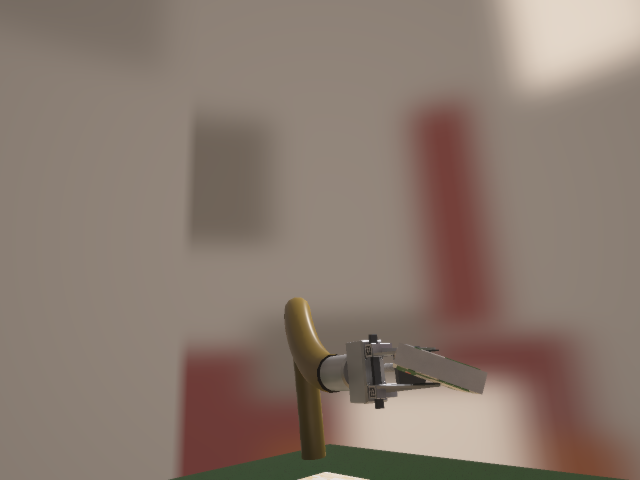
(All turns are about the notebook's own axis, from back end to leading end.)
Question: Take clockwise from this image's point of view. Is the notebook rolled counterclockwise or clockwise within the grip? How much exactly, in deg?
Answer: 23.2° clockwise
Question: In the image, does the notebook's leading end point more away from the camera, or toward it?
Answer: Toward
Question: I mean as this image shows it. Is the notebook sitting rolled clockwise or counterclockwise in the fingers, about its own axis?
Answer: Clockwise
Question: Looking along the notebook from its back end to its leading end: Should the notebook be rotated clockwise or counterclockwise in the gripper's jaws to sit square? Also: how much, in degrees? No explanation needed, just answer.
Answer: 23.2° clockwise
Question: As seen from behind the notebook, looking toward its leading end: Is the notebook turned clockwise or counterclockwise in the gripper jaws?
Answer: Counterclockwise
